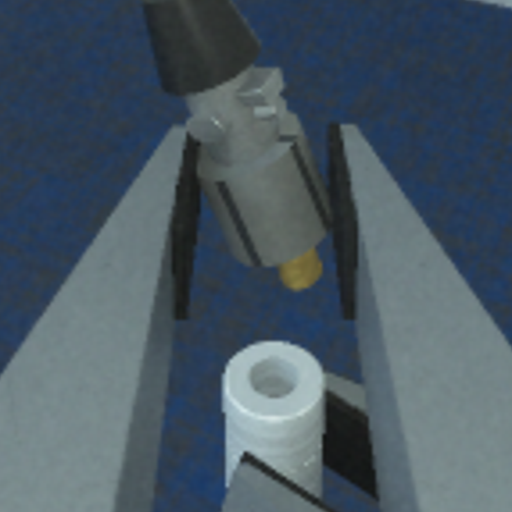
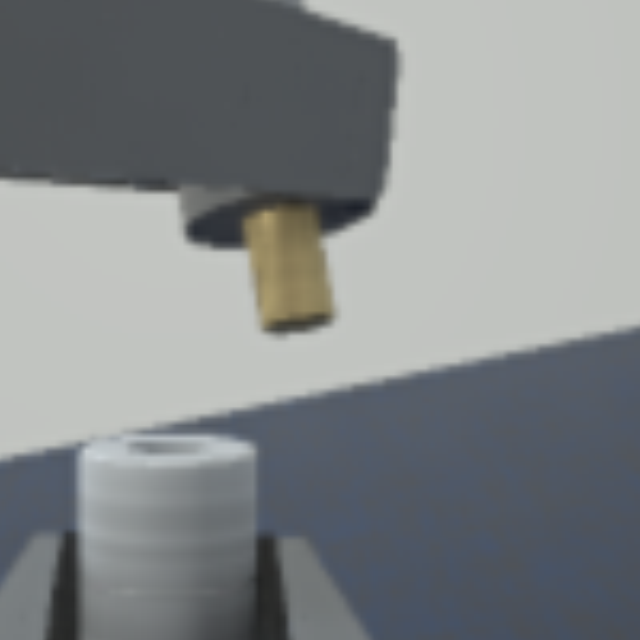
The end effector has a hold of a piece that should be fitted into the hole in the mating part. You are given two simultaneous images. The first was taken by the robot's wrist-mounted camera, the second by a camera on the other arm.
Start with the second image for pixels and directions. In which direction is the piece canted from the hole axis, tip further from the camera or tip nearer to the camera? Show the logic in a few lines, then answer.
If it were straight, the piece would be seen about 85° from end-on
It's seen about 103° from end-on
Its rear end leans 103 - 85 = 18° further from the camera, so its tip points nearer to the camera
=> Nearer
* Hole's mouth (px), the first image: (274, 377)
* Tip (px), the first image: (303, 274)
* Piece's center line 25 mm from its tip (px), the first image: (249, 153)
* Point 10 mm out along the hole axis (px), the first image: (273, 327)
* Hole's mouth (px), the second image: (169, 447)
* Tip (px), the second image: (299, 324)
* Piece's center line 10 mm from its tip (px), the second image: (281, 222)
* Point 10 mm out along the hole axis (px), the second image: (170, 337)
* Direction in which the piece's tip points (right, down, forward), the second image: [0.14, 0.93, -0.35]
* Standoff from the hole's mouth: 11.2 mm
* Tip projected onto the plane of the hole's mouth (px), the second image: (298, 446)
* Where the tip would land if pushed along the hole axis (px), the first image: (302, 327)
